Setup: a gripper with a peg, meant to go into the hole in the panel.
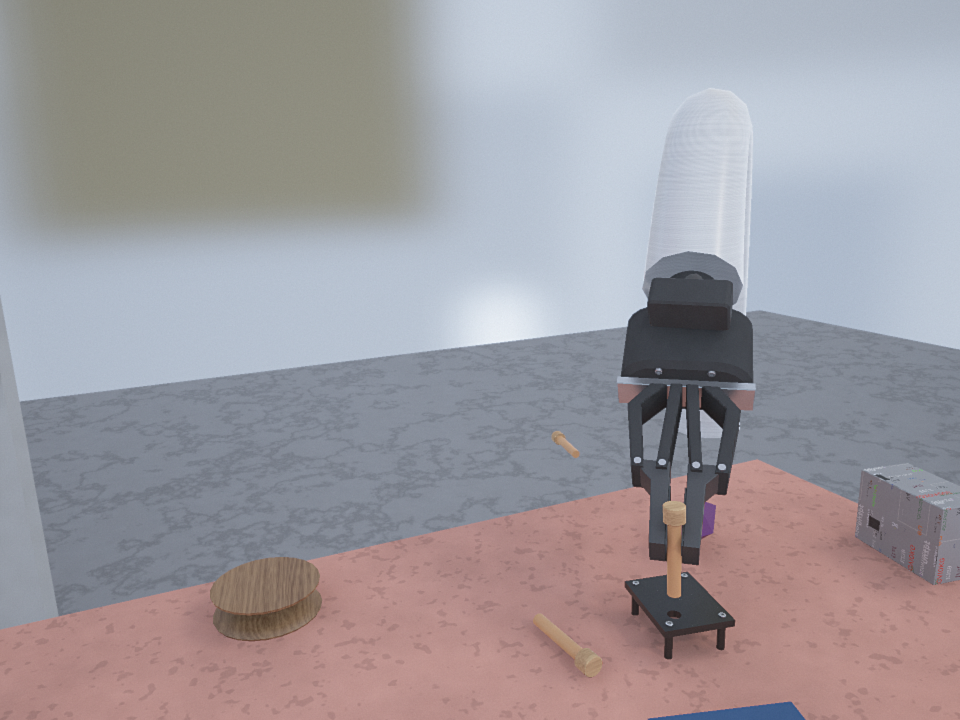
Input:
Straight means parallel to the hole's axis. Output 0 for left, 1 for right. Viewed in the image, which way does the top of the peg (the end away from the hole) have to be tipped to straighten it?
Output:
1

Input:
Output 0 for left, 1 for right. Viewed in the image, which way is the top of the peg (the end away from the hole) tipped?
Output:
0

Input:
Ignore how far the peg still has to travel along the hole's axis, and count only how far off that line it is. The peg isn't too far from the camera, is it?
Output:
No, it isn't.

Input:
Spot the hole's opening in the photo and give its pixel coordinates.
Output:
[674, 614]

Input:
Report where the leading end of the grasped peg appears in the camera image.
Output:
[674, 594]

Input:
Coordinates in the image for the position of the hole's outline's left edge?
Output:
[666, 613]

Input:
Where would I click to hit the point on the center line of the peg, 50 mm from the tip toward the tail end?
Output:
[674, 516]

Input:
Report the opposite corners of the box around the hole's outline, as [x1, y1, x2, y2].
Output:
[666, 610, 681, 618]

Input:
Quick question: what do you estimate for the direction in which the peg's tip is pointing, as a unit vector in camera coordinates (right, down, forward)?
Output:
[0.06, 0.97, 0.23]

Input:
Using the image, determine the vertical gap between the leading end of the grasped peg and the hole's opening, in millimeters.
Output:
18 mm

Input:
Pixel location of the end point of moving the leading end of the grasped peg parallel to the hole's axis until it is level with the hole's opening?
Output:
[673, 620]
